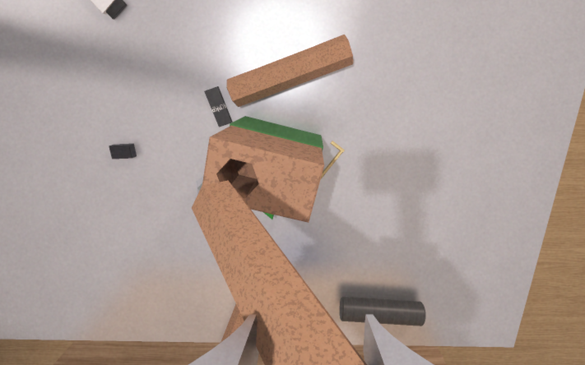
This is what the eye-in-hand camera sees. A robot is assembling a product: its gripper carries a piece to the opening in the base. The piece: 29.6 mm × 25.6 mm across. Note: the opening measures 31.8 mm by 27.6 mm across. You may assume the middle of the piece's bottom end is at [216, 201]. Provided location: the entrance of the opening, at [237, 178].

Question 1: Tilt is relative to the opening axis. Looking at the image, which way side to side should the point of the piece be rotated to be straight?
Right
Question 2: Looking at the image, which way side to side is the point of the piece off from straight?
Left
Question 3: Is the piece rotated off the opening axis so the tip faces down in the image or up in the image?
Up
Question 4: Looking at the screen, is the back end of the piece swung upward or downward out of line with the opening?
downward
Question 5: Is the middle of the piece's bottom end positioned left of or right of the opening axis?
Left
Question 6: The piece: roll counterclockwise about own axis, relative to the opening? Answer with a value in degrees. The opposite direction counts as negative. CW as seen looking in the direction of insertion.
14
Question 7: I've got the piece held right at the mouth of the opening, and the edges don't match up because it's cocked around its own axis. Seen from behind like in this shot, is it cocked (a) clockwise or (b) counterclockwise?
b
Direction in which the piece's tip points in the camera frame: [-0.50, -0.44, 0.75]
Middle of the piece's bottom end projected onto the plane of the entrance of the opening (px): [235, 178]
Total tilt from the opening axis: 32 deg
